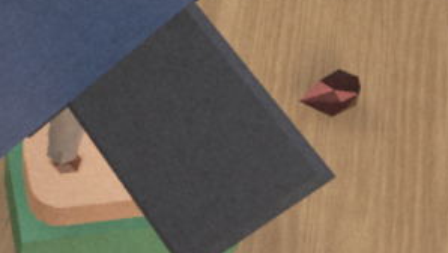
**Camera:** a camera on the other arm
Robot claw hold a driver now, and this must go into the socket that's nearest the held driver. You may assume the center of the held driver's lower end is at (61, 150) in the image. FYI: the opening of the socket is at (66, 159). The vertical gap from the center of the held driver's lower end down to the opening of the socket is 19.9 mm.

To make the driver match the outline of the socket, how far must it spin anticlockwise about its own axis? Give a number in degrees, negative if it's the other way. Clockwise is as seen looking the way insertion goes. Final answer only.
-16
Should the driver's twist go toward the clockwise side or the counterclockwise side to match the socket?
clockwise
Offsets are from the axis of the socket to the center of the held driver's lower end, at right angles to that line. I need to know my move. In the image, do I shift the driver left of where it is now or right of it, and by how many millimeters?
Right of it, 1.7 mm
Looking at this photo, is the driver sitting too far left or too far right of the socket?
It's sitting too far left.
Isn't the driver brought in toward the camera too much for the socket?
Yes
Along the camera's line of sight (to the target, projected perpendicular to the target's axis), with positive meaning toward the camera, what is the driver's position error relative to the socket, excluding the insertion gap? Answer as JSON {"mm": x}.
{"mm": 9.2}
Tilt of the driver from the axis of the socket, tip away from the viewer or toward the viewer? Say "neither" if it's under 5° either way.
away
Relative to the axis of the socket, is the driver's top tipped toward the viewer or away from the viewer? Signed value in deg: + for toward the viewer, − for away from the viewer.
+9
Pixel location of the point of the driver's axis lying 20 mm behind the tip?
(69, 119)
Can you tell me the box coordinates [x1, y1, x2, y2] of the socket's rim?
[51, 146, 82, 172]
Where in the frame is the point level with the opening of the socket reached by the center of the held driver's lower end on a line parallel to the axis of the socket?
(56, 186)
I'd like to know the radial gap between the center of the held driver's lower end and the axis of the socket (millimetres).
9.3 mm
